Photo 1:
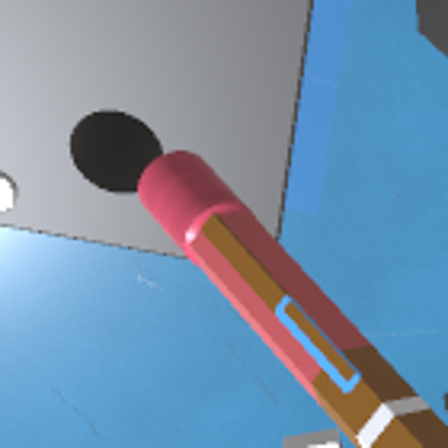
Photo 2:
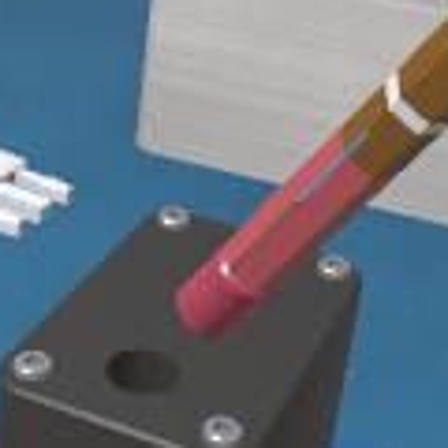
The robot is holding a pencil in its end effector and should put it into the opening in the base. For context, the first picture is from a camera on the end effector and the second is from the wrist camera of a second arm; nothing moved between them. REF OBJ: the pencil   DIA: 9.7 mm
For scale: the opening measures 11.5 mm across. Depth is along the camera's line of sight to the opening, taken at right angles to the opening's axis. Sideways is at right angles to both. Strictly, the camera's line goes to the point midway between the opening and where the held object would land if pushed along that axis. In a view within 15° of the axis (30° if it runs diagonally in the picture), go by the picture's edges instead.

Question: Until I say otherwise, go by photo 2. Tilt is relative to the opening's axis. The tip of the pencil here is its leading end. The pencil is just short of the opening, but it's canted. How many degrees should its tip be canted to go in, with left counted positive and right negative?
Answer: -26°

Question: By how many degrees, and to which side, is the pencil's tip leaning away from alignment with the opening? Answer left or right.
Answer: 26 degrees, left

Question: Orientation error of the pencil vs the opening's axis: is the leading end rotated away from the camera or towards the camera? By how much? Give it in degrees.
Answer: 18° away

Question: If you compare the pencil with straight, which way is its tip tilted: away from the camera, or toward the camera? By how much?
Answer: Away from the camera, 18 degrees

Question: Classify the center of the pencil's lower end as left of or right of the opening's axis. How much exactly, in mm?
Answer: 7.6 mm right

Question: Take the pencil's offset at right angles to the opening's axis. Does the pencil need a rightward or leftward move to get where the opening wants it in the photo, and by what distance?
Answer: Leftward, 7.6 mm
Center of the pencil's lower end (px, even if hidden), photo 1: (171, 180)
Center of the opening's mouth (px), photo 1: (117, 152)
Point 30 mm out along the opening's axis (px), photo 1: (94, 250)
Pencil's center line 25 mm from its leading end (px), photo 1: (272, 293)
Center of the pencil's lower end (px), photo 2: (201, 314)
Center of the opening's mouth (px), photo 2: (143, 371)
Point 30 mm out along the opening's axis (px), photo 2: (163, 198)
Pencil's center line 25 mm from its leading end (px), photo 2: (296, 221)
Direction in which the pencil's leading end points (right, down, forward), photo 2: [-0.53, 0.59, 0.60]
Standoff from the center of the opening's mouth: 11.5 mm
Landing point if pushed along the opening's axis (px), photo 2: (193, 377)
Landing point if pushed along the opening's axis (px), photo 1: (176, 146)
